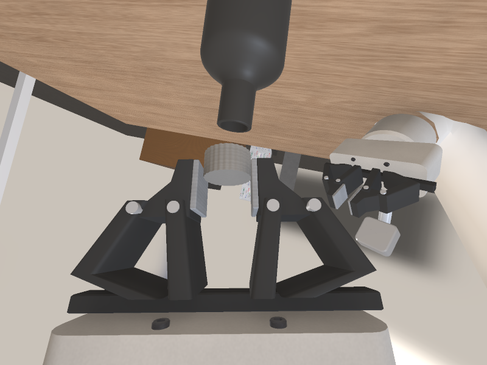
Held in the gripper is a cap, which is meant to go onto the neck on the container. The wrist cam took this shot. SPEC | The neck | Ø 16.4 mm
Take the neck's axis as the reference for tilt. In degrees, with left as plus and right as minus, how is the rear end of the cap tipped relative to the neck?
-6°
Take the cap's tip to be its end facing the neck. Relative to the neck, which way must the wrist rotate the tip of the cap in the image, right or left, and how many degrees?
Right, 6 degrees
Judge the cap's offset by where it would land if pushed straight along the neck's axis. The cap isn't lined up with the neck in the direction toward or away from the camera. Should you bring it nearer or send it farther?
Nearer
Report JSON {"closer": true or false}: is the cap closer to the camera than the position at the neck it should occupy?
{"closer": false}
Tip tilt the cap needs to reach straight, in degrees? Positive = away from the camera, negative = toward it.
-17°
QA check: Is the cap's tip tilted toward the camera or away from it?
The tip is tilted 17° away from the camera.
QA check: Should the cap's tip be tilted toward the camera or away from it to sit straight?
The tip should be tilted 17° toward the camera.
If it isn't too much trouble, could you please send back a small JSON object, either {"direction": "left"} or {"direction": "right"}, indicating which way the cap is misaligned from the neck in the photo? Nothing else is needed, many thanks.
{"direction": "left"}
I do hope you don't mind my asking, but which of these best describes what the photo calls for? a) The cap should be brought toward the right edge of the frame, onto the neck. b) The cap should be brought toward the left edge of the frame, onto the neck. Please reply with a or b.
a
